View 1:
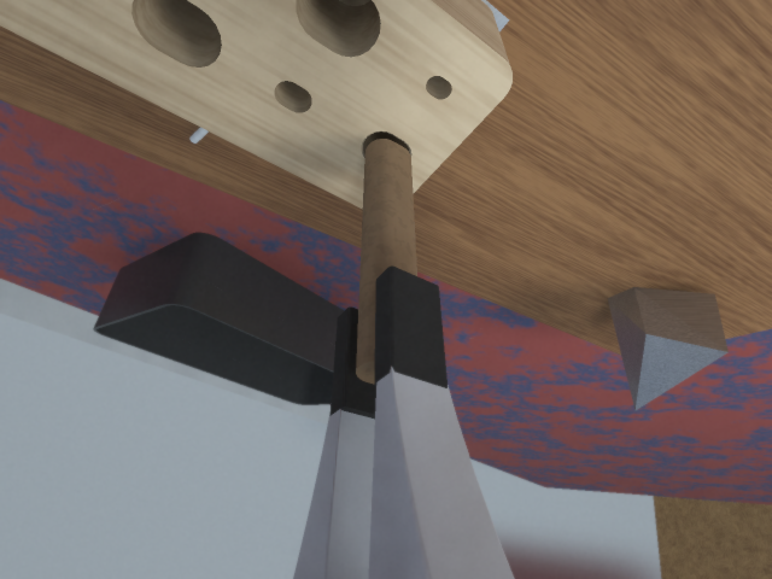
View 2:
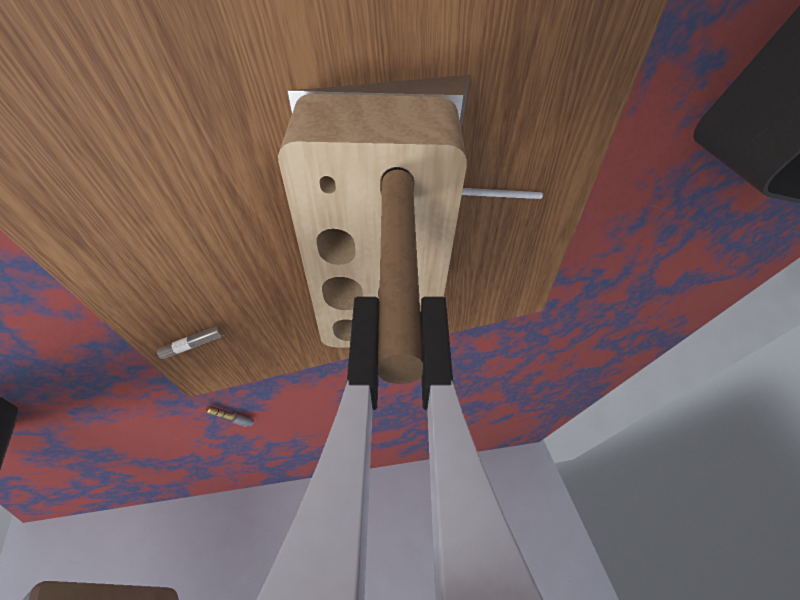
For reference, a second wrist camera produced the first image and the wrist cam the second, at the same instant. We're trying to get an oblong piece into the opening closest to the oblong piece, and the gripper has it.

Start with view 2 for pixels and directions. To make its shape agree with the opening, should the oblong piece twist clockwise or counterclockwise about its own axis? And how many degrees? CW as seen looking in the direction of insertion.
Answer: clockwise, 1°
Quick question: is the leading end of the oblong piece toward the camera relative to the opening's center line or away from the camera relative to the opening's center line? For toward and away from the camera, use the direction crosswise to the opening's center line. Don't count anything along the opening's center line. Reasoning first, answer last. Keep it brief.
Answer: View 2: tip at (397, 187), opening at (397, 186)
View 1: tip at (388, 156), opening at (386, 152)
Let g be the gap along the axis, d the offset away from view 2's camera, and s the offset to the right in view 2
s ≈ 0.2 mm
In view 2 it looks 0.5 mm out along the axis: 0.59 g + 0.81 d = 0.5
In view 1 it looks 1.7 mm out along the axis: 0.58 g - 0.45 d + 0.67 s = 1.7
Solving: g = 2.0 mm, d = -0.9 mm
Final answer: toward
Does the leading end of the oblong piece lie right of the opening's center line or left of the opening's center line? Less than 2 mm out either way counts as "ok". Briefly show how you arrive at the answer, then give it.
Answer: Tip at (397, 187), opening at (397, 186)
Gap along the axis ≈ 2.1 mm
Pushed straight in, it lands at (397, 184)
Its miss has a component of 0.4 px right
Scale that way ≈ 2.36 px/mm
Offset = 0.4 / 2.36 = 0.2 mm
Final answer: ok
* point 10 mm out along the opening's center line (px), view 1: (386, 169)
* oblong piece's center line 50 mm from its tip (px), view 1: (388, 263)
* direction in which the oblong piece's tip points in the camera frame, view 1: [0.00, -0.80, 0.61]
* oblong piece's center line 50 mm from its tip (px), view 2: (398, 275)
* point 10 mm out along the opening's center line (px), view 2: (396, 201)
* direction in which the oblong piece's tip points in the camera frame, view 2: [-0.01, -0.78, 0.63]
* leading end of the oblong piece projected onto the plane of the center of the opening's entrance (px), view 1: (388, 153)
